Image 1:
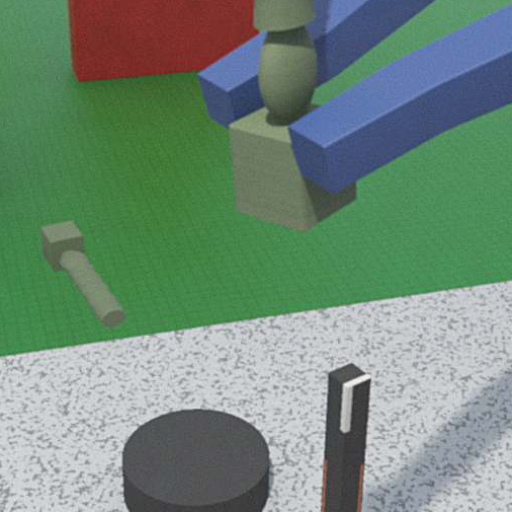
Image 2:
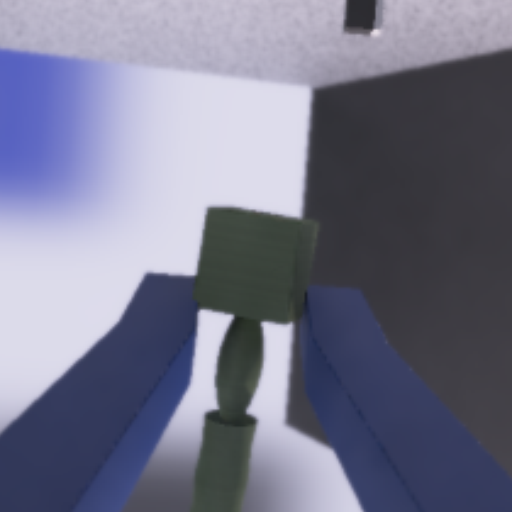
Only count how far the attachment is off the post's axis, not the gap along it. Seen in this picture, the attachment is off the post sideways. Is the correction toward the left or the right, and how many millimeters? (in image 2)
Toward the right, 13 mm
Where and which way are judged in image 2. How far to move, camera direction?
3 mm toward the camera.
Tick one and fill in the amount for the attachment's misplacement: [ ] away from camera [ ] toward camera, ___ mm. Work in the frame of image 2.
Away from camera, 3 mm
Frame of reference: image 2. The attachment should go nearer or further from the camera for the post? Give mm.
Nearer, 3 mm.
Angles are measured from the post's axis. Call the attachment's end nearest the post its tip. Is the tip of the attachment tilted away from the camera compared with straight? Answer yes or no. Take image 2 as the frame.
no
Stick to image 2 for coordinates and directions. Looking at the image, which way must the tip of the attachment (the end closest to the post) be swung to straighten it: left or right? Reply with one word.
left
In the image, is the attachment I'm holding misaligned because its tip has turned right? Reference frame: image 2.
Yes
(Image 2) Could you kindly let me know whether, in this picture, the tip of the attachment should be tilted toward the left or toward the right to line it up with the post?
The tip should be tilted toward the left.
